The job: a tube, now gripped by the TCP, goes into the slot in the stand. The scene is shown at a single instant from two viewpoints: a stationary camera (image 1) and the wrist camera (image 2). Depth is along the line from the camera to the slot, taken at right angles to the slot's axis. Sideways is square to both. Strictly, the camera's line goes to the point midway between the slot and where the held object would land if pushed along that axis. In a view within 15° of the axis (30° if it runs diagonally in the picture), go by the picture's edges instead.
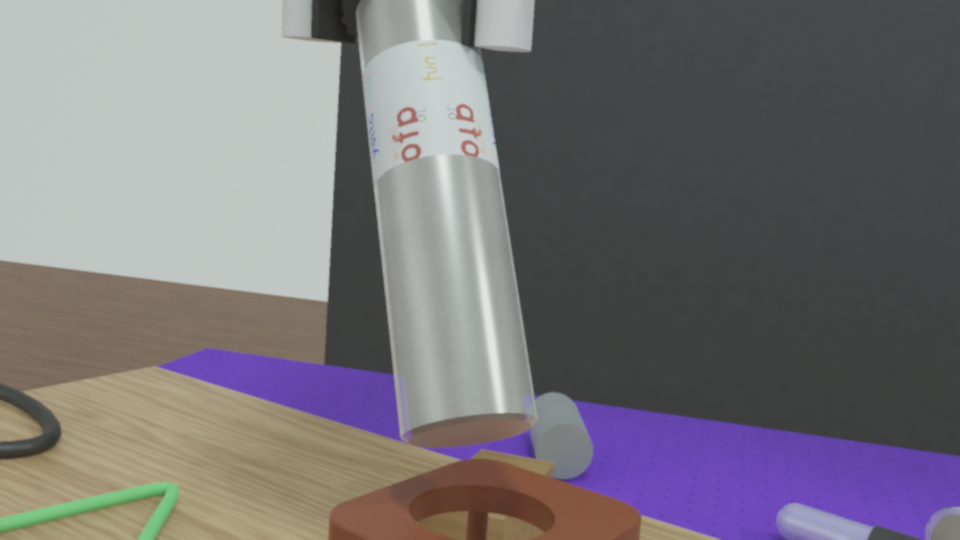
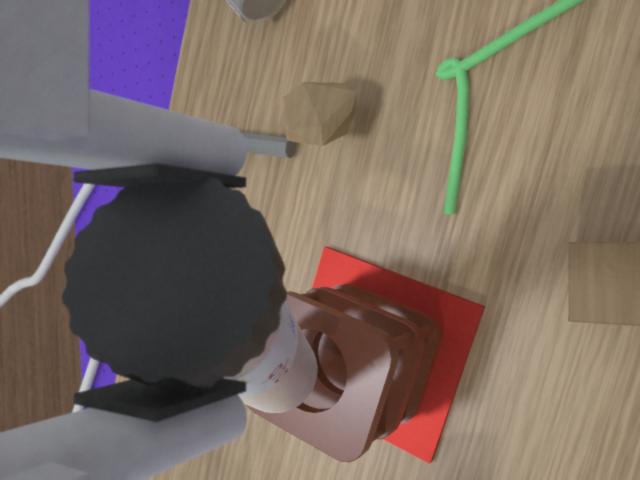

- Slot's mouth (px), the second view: (309, 370)
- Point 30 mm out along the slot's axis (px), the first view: (493, 369)
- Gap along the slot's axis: 16.9 mm
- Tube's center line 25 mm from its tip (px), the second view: (263, 359)
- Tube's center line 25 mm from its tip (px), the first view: (454, 316)
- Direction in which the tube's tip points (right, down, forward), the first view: [0.13, 0.93, -0.34]
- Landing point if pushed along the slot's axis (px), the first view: (464, 514)
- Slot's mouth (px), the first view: (482, 511)
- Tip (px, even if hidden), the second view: (276, 370)
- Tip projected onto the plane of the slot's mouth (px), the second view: (302, 362)
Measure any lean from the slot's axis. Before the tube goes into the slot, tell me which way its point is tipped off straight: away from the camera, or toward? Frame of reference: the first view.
Toward
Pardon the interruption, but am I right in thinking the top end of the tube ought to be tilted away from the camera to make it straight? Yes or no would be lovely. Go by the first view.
No
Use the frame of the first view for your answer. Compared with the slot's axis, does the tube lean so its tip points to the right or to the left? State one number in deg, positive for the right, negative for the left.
12
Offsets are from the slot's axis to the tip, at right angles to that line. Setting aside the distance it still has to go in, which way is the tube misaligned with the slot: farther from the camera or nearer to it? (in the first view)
Nearer
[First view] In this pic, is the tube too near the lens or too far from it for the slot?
Too near
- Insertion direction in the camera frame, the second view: [0.49, 0.00, 0.87]
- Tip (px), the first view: (470, 434)
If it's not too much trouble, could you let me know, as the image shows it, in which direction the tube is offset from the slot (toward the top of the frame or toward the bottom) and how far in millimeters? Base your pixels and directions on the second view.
Toward the top of the frame, 3.7 mm
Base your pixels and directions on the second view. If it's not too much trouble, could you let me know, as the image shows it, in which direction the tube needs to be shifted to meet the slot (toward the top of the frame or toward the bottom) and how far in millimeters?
Toward the bottom of the frame, 3.7 mm
